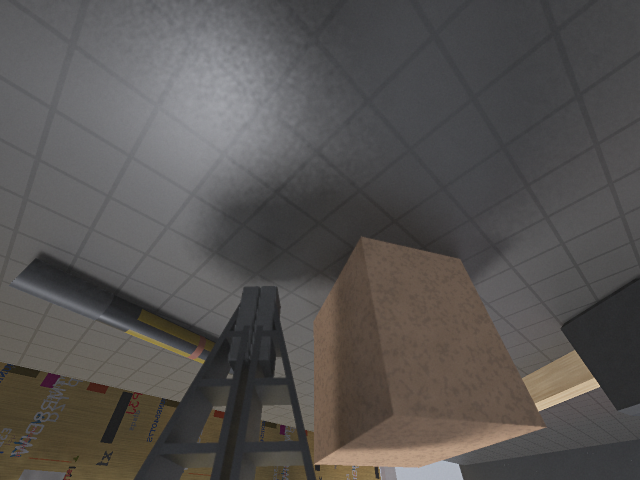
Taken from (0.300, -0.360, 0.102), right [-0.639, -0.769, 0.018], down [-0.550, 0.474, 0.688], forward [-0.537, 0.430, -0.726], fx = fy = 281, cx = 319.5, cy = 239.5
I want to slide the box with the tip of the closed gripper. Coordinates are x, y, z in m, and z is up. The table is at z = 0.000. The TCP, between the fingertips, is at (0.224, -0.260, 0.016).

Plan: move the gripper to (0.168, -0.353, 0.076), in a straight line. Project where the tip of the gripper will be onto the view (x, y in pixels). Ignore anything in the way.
(559, 416)

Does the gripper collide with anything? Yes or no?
Yes
